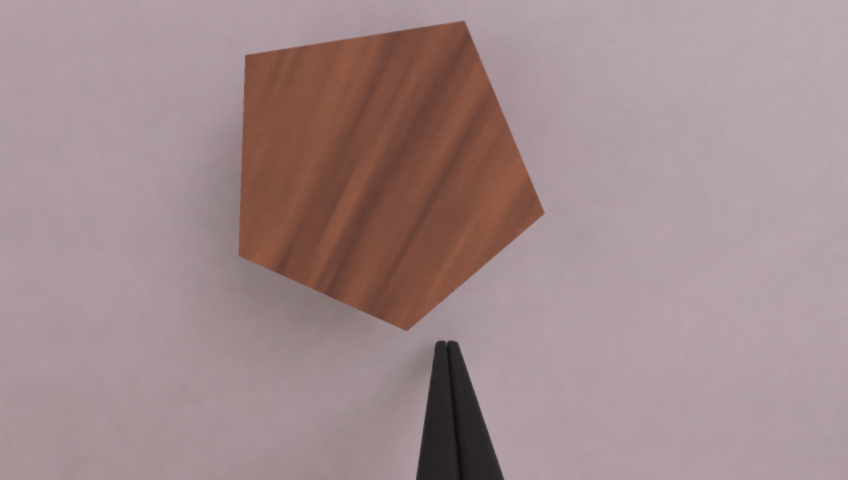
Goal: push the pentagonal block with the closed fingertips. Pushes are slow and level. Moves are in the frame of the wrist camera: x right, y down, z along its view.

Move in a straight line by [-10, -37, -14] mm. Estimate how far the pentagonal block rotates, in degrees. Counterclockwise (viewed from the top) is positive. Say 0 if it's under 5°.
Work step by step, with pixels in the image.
The push goes from [446, 347] to [412, 227].
In the image, it goes mostly up.
The center of mass is at [386, 168]. Projected to the push's height, it's at [389, 158].
The push's line passes through the center of mass.
Pushing up, through the center of mass, slides it with almost no turn.
Answer: 0
